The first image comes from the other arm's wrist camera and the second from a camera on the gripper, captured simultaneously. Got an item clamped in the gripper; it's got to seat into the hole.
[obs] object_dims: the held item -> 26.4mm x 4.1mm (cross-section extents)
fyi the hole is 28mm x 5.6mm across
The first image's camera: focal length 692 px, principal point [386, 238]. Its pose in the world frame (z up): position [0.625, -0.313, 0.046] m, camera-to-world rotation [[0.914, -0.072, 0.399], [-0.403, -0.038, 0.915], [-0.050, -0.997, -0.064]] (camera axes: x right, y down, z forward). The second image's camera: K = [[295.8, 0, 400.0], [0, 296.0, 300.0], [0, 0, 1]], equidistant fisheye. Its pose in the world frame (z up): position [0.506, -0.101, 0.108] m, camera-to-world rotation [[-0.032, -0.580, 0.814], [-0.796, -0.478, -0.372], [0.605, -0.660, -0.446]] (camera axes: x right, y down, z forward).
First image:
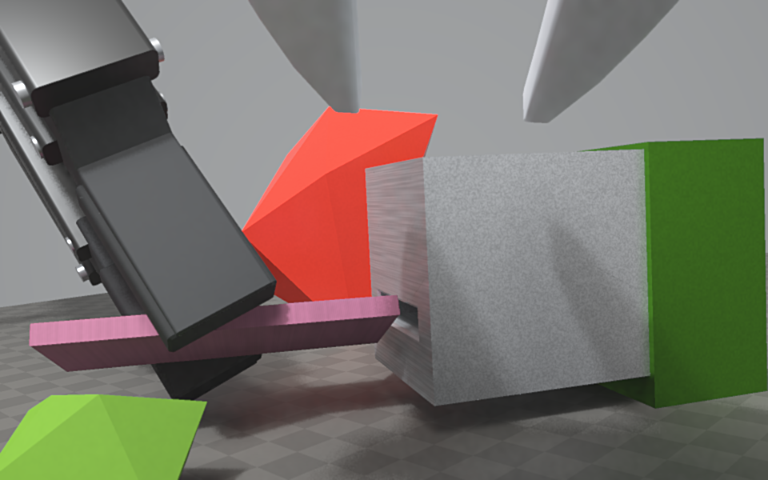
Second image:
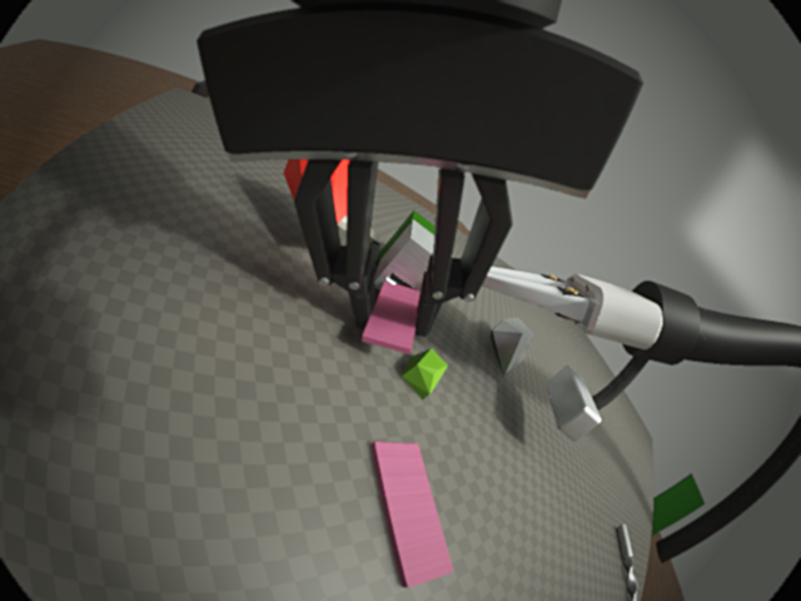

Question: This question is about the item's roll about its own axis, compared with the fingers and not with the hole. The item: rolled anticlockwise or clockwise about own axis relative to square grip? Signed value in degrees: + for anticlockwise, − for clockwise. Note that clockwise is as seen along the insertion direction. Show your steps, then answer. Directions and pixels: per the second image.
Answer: Across its leading end, its midline runs from [384, 283] to [419, 293]
Square in the fingers, that would run from [384, 286] to [420, 291]
So it's rolled about 8° clockwise
So: -8

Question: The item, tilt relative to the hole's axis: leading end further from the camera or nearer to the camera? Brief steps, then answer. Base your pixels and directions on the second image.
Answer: If it were straight, the item would be seen about 29° from end-on
It's seen about 27° from end-on
Its rear end leans 29 - 27 = 2° nearer to the camera, so its leading end points further from the camera
So: Further

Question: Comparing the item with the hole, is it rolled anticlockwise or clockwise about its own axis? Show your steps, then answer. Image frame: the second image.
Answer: Across its leading end, its midline runs from [384, 283] to [419, 293]
Matched to the hole, that would run from [387, 277] to [416, 299]
So it's rolled about 24° anticlockwise
So: Anticlockwise

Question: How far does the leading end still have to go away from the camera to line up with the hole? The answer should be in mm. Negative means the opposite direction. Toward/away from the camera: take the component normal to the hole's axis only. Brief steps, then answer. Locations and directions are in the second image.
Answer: The second image: leading end at [402, 288], hole at [405, 287]
The first image: leading end at [387, 320], hole at [396, 312]
Let g be the gap along the axis, d the offset away from the second image's camera, and s the offset to the right in the second image
s ≈ -2.3 mm
In the second image it looks 1.4 mm out along the axis: 0.48 g + 0.88 d + 0.01 s = 1.4
In the first image it looks 2.1 mm out along the axis: 0.96 g - 0.1 d - 0.26 s = 2.1
Solving: g = 1.6 mm, d = 0.7 mm
So: -0.7
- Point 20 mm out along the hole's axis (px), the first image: [303, 322]
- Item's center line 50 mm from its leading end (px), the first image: [144, 341]
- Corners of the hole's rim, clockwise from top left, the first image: [378, 291], [416, 309], [418, 337], [379, 315]
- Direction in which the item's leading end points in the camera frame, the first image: [0.98, -0.06, 0.21]
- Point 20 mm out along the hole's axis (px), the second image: [403, 301]
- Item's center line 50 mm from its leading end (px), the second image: [391, 326]
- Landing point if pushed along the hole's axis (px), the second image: [402, 287]
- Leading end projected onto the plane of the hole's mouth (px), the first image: [394, 320]

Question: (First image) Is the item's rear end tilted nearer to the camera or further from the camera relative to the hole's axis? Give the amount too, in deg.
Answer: Further, 4°

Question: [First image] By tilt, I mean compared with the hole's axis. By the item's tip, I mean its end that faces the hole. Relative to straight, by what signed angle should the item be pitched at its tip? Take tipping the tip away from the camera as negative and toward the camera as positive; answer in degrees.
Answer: -4°
